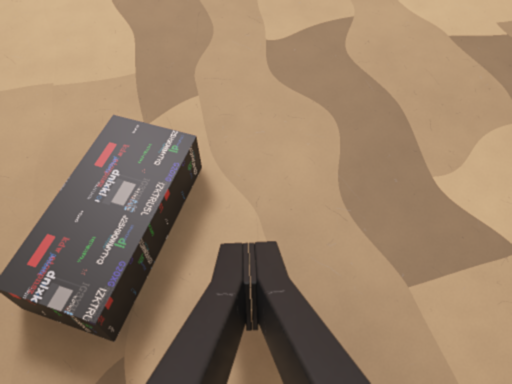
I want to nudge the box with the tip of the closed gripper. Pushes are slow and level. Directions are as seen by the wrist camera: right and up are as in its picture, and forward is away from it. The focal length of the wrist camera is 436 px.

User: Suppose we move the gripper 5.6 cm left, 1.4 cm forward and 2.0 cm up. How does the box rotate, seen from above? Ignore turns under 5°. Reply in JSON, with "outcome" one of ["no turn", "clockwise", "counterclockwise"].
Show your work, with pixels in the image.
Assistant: The push goes from [249, 263] to [119, 212].
In the image, it goes mostly left.
The center of mass is at [113, 217]. Projected to the push's height, it's at [109, 210].
The push's line passes through the center of mass.
Pushing left, through the center of mass, slides it with almost no turn.
Answer: {"outcome": "no turn"}

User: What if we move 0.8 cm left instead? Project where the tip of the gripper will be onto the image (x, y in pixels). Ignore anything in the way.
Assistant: [229, 263]
